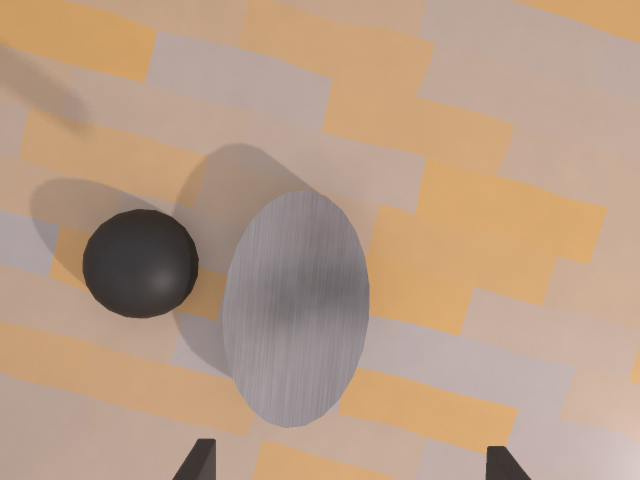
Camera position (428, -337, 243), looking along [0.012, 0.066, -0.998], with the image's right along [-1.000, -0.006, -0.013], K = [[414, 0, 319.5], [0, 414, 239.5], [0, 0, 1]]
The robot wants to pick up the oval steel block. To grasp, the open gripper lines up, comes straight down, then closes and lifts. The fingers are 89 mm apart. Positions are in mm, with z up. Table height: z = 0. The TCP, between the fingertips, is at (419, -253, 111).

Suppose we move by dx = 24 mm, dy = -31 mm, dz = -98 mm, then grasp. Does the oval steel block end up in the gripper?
Yes.

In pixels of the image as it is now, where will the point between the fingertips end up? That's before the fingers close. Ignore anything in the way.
(298, 306)

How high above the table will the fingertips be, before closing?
13 mm
